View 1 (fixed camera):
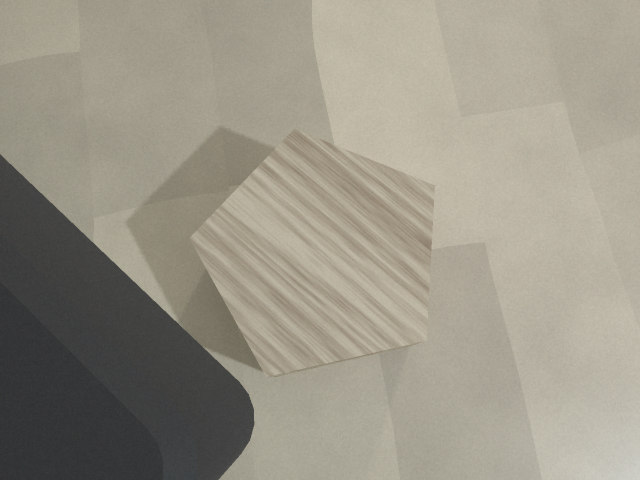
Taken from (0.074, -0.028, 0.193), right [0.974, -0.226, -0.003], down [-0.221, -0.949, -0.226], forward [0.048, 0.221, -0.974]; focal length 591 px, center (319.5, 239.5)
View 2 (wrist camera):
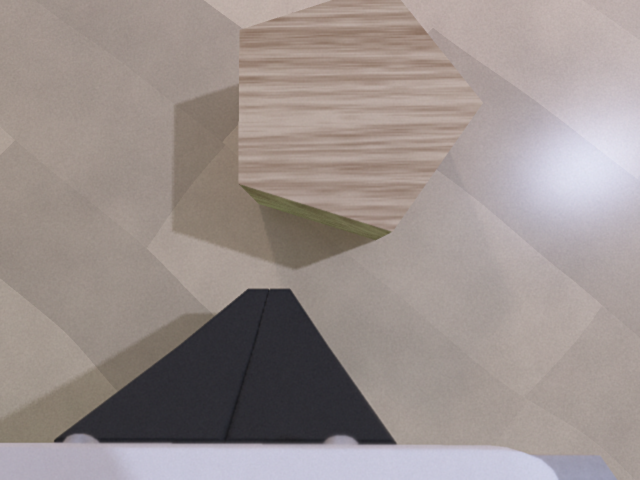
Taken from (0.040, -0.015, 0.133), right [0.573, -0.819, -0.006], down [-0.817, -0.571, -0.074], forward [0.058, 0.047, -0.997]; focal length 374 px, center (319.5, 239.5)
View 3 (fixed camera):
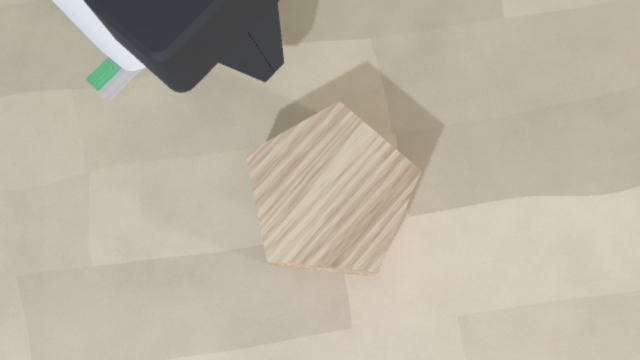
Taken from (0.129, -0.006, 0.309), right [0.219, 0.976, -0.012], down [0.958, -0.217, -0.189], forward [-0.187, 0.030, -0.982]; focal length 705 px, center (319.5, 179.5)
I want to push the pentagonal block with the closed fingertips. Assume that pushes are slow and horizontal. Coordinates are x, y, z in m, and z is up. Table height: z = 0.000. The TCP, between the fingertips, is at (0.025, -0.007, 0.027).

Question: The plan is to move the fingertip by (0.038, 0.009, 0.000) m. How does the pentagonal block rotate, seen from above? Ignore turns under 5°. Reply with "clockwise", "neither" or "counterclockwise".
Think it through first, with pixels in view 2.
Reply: The push goes from (270, 296) to (320, 169).
In view 2, it goes mostly up.
The center of mass is at (344, 126). Projected to the push's height, it's at (346, 111).
The push's line passes through the center of mass.
Pushing up, through the center of mass, slides it with almost no turn.
Answer: neither
